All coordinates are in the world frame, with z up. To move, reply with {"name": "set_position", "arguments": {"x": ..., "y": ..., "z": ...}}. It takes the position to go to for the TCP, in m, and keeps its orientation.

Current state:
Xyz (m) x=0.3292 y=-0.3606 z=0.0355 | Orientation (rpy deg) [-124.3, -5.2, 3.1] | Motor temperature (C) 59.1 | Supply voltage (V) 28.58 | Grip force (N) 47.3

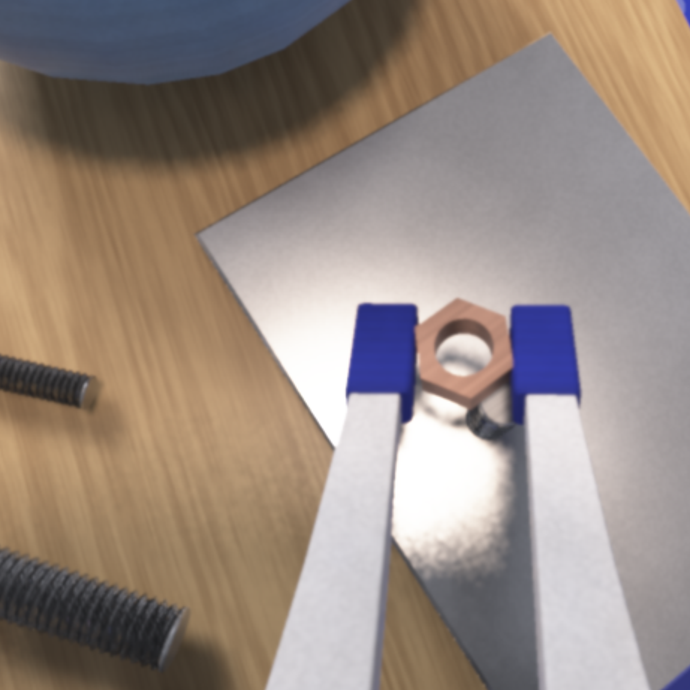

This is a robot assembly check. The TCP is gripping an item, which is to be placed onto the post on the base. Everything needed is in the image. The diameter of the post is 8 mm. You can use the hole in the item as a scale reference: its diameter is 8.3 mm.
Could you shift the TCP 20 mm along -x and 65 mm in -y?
{"name": "set_position", "arguments": {"x": 0.3092, "y": -0.4256, "z": 0.0355}}
